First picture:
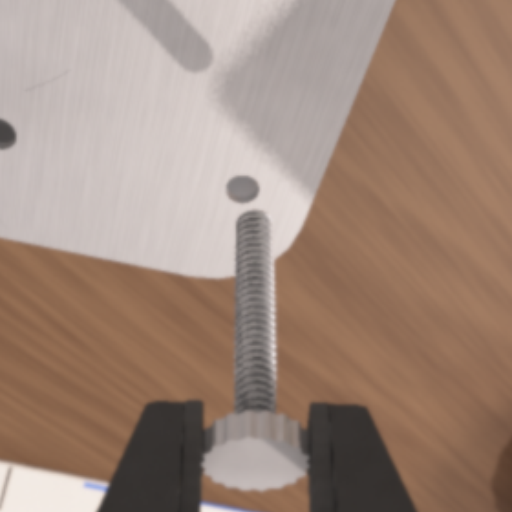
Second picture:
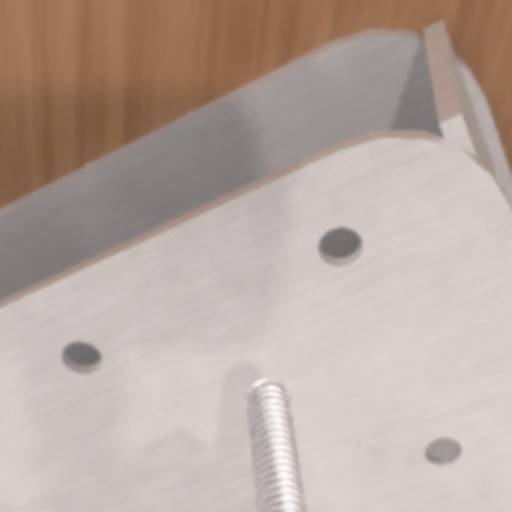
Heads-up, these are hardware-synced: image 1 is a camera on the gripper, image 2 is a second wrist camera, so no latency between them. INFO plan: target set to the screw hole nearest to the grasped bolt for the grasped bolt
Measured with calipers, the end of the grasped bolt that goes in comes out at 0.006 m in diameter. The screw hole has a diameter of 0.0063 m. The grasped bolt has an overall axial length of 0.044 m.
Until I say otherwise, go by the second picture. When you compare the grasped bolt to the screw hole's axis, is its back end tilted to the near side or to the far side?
Near side
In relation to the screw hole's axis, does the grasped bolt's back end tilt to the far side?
No
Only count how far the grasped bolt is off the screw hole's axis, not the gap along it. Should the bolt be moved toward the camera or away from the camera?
toward the camera
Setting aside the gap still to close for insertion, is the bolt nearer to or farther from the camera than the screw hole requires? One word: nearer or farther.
farther
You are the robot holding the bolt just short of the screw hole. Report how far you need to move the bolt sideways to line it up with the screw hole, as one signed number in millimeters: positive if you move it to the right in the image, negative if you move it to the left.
+10.5 mm
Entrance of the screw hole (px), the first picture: (242, 189)
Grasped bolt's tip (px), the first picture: (254, 222)
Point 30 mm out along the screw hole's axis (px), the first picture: (241, 306)
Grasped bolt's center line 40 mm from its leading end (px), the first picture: (255, 441)
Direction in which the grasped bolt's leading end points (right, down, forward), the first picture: [0.01, -0.87, 0.50]
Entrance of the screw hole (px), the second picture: (340, 247)
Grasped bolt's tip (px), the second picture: (267, 395)
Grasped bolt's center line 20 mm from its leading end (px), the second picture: (279, 496)
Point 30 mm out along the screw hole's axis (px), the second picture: (349, 389)
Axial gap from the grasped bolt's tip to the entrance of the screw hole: 23.6 mm
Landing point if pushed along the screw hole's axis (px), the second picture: (268, 286)
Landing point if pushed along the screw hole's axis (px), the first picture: (253, 132)
